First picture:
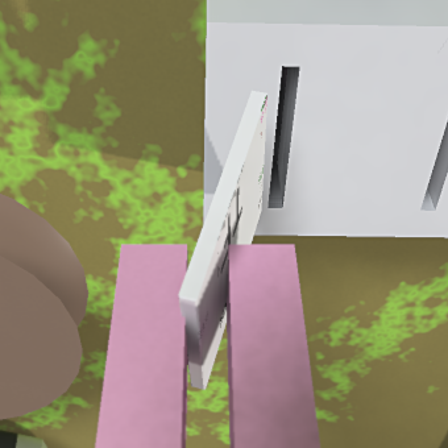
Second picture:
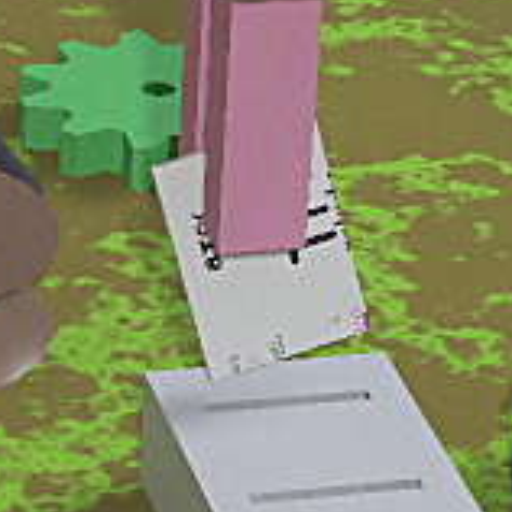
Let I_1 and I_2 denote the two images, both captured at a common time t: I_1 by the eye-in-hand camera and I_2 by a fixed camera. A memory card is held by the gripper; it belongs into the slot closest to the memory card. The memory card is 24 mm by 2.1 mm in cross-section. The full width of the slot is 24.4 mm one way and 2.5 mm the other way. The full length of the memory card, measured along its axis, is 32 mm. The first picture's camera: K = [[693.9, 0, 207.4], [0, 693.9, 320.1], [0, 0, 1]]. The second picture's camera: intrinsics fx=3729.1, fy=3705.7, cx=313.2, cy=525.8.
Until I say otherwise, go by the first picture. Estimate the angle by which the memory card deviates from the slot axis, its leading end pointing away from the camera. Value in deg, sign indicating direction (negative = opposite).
-11.6

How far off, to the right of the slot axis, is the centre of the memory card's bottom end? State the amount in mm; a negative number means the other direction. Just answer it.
-4

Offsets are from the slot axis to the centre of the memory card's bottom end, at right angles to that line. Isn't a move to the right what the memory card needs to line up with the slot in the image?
Yes

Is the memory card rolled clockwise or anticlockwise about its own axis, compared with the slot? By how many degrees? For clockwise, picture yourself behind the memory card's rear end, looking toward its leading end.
Anticlockwise, 1.0°

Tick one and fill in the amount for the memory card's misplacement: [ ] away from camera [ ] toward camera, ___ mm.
Toward camera, 2 mm

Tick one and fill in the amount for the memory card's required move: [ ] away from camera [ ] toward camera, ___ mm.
Away from camera, 2 mm

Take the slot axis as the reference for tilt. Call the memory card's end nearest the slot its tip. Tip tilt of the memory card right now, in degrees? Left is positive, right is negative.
-18.1°

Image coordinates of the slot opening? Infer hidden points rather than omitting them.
(282, 143)

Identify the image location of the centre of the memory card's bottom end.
(257, 155)

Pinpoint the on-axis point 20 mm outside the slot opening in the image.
(293, 229)

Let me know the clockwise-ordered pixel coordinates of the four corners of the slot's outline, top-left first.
(282, 66), (300, 66), (282, 208), (267, 208)

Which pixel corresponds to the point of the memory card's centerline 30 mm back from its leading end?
(197, 335)

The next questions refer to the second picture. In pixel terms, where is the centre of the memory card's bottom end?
(290, 354)

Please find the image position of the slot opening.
(286, 401)

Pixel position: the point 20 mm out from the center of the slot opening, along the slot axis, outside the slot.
(295, 276)

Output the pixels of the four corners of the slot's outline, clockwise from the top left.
(200, 404), (366, 390), (371, 398), (205, 413)

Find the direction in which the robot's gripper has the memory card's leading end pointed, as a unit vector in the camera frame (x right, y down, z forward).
[0.25, 0.91, 0.33]

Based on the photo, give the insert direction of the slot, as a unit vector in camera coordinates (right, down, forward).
[-0.06, 0.85, 0.52]

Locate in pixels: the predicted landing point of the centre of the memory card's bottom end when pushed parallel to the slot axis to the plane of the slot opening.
(287, 386)

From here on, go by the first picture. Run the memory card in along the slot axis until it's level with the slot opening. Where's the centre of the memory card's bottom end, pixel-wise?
(255, 135)

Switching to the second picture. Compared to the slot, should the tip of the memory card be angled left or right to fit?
Left.

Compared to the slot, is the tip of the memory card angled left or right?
Right.
